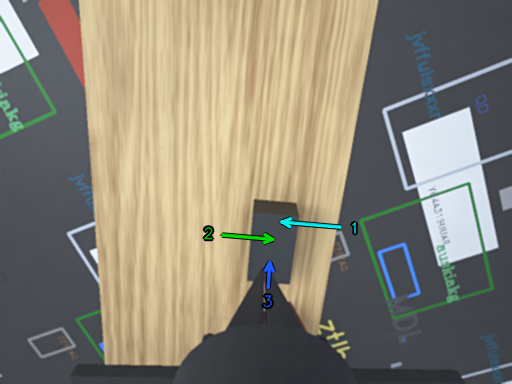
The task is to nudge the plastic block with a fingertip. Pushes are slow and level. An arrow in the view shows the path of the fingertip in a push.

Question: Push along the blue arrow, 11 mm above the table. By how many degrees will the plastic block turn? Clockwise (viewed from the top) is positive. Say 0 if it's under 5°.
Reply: 0
